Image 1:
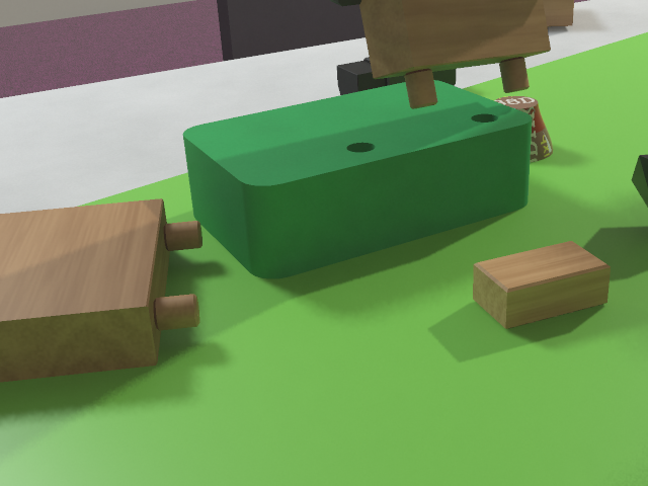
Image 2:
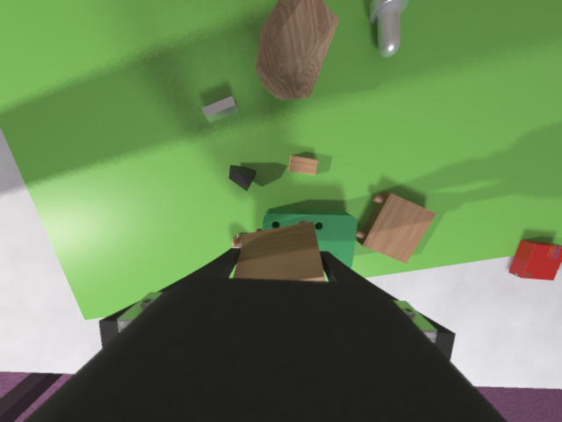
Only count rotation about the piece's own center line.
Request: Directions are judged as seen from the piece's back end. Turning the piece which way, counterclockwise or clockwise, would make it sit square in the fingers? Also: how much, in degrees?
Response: Clockwise, 16°
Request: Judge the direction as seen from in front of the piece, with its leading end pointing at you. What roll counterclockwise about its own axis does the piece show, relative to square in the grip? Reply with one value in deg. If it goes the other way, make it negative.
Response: -16
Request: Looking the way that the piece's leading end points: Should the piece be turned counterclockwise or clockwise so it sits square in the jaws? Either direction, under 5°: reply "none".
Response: Clockwise
